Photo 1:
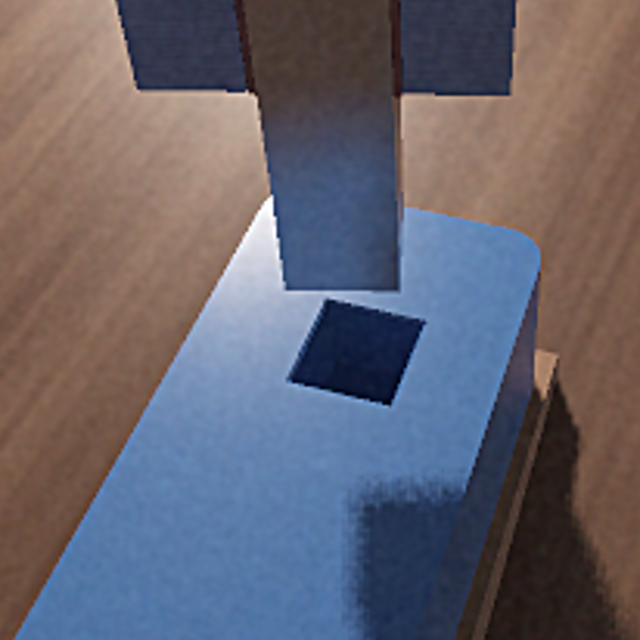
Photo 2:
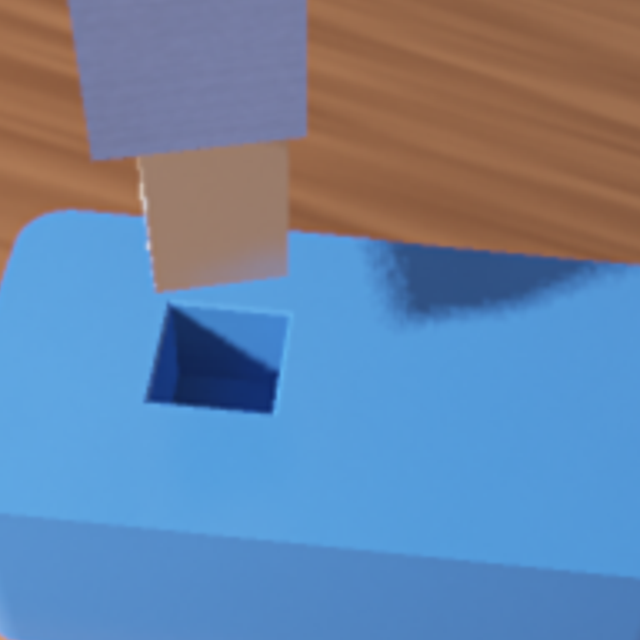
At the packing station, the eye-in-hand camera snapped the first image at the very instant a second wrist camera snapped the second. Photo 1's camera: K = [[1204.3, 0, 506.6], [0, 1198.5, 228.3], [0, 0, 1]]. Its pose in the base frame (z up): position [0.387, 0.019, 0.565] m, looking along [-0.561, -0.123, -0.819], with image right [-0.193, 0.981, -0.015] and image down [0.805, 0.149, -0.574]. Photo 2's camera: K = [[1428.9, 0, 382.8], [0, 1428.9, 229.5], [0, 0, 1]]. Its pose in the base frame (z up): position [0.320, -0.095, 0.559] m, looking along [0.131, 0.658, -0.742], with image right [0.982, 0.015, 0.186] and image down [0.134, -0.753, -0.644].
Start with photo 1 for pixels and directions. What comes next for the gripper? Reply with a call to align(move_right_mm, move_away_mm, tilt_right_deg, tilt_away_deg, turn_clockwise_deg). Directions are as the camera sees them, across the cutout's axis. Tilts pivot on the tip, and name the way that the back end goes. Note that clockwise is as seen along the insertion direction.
align(0.0, 0.0, -1, 0, 17)
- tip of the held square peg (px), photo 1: (346, 248)
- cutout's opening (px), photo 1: (358, 350)
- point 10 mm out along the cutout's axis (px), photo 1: (351, 295)
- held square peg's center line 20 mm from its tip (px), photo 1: (334, 103)
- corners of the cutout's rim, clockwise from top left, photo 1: (327, 301), (423, 322), (390, 404), (289, 380)
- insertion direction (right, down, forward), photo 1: [-0.02, 0.68, 0.74]
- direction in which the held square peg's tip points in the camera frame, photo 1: [-0.04, 0.68, 0.73]
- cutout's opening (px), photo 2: (220, 355)
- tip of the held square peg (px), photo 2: (213, 236)
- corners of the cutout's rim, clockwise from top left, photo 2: (171, 302), (289, 313), (273, 412), (148, 399)
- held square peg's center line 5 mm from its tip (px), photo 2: (211, 196)
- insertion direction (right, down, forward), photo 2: [-0.05, 0.66, 0.75]
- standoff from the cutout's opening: 17.6 mm
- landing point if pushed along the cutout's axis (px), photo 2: (220, 355)
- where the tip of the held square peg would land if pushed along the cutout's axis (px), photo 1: (358, 350)
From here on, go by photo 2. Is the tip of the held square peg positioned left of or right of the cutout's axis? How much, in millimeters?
0.0 mm
